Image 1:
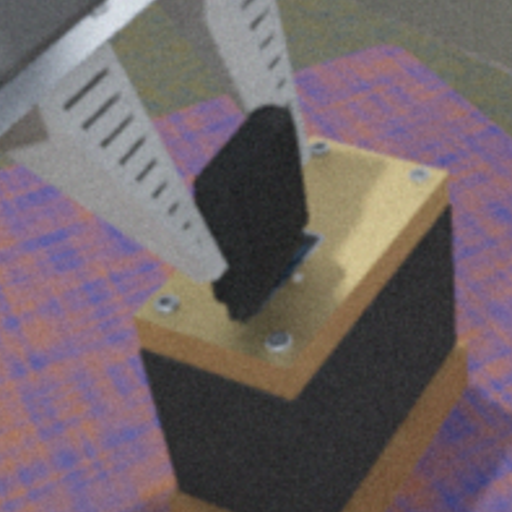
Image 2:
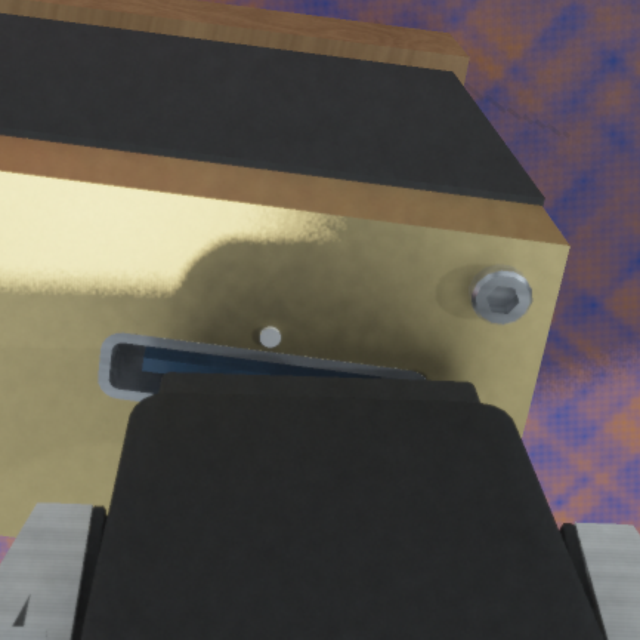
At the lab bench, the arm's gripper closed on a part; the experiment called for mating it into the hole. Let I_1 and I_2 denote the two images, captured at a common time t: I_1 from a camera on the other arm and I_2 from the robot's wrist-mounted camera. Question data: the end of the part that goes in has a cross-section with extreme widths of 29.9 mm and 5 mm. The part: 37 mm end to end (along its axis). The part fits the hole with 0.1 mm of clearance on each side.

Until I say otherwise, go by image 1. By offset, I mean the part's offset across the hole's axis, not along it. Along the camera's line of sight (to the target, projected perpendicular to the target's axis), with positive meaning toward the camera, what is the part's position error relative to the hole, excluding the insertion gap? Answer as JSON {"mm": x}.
{"mm": 4.4}
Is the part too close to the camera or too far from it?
Too close
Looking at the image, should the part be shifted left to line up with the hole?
No
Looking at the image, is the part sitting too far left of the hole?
Yes
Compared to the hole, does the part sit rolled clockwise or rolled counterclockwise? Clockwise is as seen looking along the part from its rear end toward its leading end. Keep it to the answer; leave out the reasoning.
Counterclockwise
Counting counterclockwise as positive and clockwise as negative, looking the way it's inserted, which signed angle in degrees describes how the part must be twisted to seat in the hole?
-6°
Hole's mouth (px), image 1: (278, 272)
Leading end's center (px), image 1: (267, 279)
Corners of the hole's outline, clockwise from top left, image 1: (303, 232), (321, 237), (252, 315), (232, 309)
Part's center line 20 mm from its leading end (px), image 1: (255, 209)
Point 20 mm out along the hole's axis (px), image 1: (267, 203)
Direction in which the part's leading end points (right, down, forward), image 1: [0.01, 0.76, 0.65]
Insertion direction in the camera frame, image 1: [0.01, 0.76, 0.65]
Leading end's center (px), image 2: (316, 397)
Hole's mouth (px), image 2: (262, 384)
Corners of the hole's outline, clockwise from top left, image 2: (112, 341), (420, 381), (410, 427), (107, 387)
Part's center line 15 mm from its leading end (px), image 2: (326, 503)
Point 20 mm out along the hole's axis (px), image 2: (262, 527)
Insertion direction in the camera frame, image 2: [0.04, -0.29, 0.96]
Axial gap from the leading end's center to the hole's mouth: 1.9 mm
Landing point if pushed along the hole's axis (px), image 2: (315, 386)
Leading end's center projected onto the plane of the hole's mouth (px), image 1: (268, 286)
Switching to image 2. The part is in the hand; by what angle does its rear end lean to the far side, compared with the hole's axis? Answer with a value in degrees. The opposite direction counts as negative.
0
